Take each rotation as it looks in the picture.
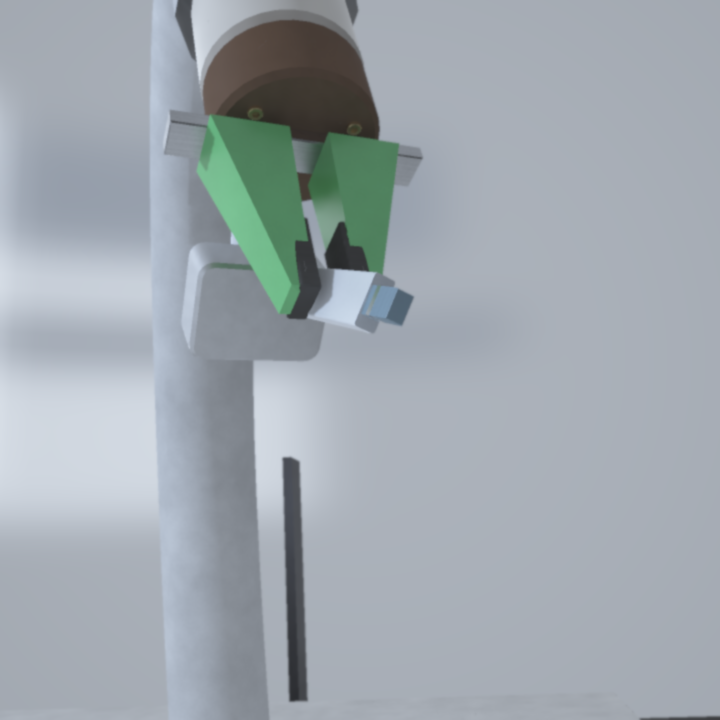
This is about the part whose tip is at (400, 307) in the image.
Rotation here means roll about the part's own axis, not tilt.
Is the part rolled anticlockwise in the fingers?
No
